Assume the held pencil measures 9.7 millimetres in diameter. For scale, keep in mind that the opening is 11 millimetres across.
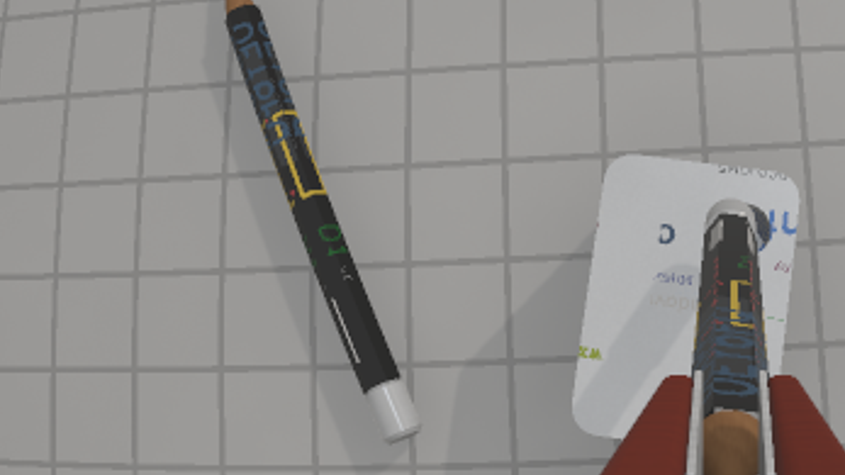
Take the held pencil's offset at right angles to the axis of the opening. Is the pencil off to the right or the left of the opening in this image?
The left

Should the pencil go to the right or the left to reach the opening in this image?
The right

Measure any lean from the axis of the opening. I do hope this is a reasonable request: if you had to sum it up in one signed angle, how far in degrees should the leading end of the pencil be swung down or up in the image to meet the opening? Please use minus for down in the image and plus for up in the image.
-23°

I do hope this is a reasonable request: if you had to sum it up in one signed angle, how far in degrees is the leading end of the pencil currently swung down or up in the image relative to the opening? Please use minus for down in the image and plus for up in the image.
+23°

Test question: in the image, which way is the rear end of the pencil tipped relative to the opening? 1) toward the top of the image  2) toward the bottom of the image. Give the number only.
2
